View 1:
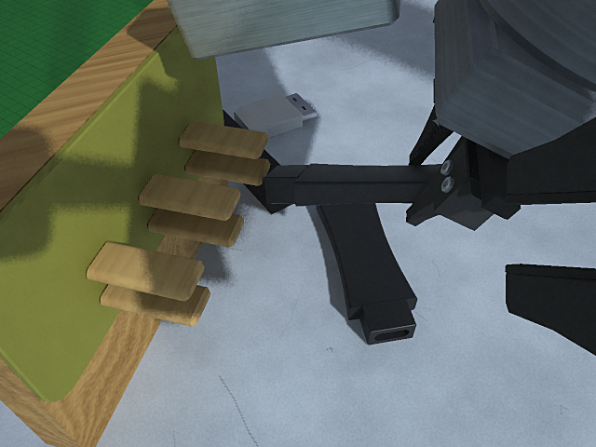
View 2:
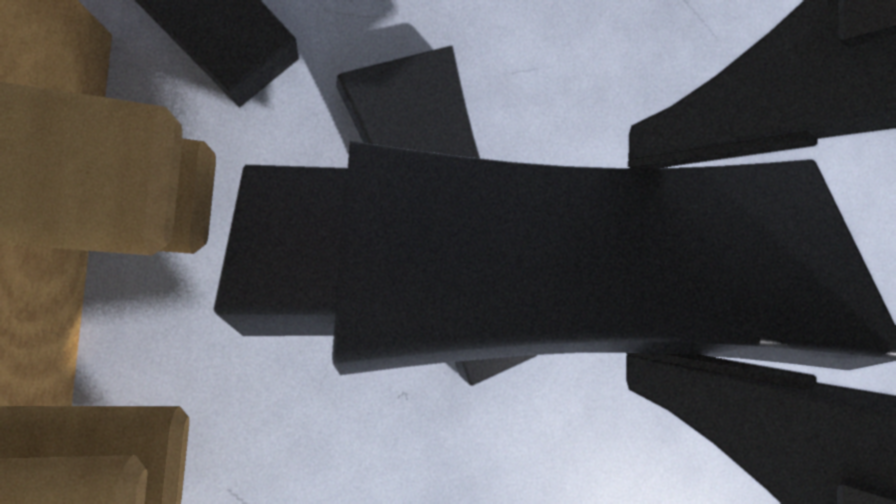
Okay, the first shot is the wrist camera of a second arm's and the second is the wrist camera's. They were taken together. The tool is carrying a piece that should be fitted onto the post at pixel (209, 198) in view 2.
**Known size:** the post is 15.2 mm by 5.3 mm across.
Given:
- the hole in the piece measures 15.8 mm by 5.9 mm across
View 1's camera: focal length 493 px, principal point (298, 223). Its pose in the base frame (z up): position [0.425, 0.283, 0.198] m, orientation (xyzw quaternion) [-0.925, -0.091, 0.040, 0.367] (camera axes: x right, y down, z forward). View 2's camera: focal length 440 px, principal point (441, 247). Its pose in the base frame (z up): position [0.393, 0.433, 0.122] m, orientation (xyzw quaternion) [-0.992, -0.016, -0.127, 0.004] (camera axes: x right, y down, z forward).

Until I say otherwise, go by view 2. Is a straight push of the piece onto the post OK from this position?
Not yet. Swing the piece's rear end 4° toward the bottom of the picture and 9° further from the camera, pivoting on its leading end. Turn it 25° anticlockwise, as seen from its rear end. Shift the piece 7 mm toward the top of the picture and 1 mm further from the camera. Then slide it straight on.
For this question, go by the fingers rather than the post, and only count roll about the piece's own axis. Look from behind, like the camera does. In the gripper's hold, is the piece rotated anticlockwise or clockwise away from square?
It's rotated clockwise by 25 degrees.
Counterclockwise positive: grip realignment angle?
+25°
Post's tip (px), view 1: (266, 173)
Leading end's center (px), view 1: (272, 183)
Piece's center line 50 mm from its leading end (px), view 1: (392, 183)
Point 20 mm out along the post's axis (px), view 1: (310, 180)
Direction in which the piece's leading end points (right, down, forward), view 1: [-0.97, -0.02, 0.25]
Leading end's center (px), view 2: (242, 250)
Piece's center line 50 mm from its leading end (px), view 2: (596, 256)
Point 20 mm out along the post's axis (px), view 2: (359, 214)
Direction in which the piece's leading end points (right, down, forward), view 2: [-1.00, -0.02, -0.09]
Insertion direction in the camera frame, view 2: [-0.96, -0.09, -0.25]
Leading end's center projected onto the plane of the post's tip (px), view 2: (203, 247)
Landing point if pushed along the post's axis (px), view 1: (261, 181)
